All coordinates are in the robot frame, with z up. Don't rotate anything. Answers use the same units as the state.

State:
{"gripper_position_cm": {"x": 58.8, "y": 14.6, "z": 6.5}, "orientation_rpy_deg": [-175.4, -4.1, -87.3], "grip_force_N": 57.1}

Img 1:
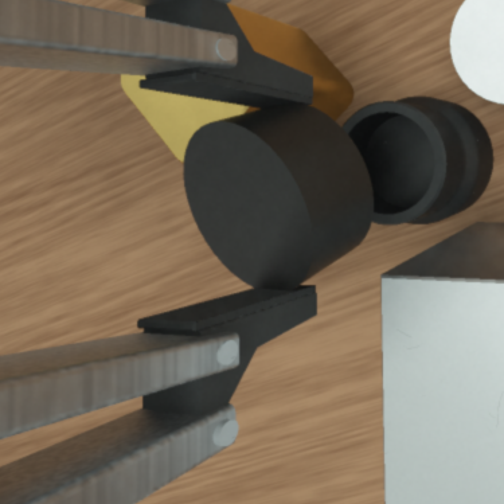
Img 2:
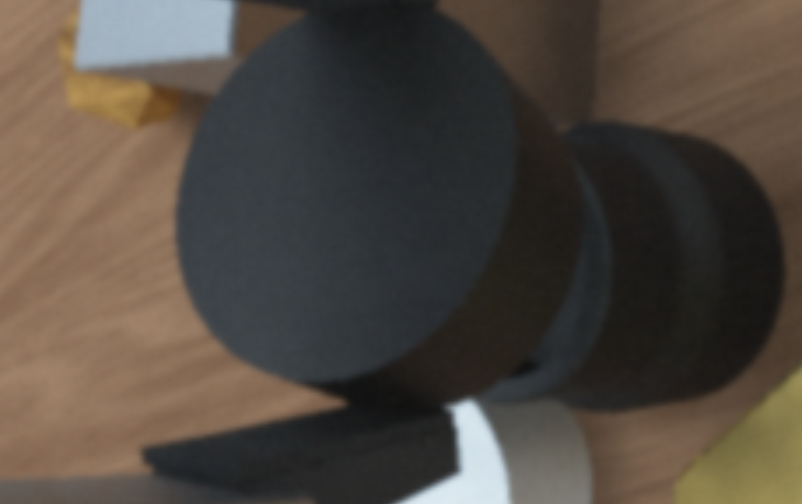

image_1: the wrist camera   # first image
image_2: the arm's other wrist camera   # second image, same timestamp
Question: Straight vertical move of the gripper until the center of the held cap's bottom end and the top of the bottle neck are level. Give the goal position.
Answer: {"x": 58.8, "y": 14.6, "z": 3.9}
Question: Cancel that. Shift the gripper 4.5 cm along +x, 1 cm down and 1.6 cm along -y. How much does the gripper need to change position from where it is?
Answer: {"x": 4.5, "y": -1.6, "z": -1.0}
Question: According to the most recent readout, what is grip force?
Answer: 57.1 N
